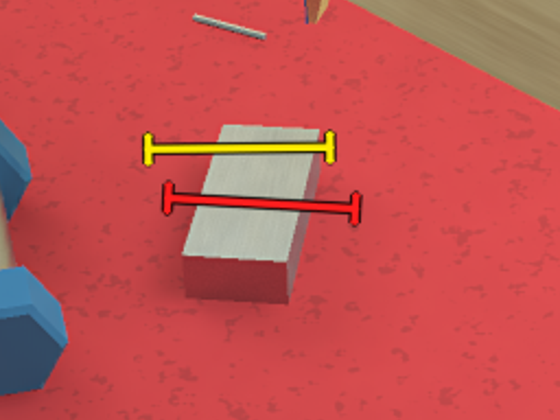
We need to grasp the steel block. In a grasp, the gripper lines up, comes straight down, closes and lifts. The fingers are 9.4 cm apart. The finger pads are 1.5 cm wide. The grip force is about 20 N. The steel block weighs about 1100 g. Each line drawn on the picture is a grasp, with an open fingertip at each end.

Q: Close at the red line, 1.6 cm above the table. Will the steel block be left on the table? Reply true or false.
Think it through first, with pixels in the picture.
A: Open fingertips: [167, 198] and [355, 208]
Way in: clear.
The fingers overlap it by 0.9 cm from their tips.
Width at the pads: 4.9 cm
Once gripped, the pads press on it head-on.
Weight: about 1100 g
Center of mass: [254, 210], 0.2 cm horizontally from the middle of where it's gripped
The pads can hold that.
Answer: false
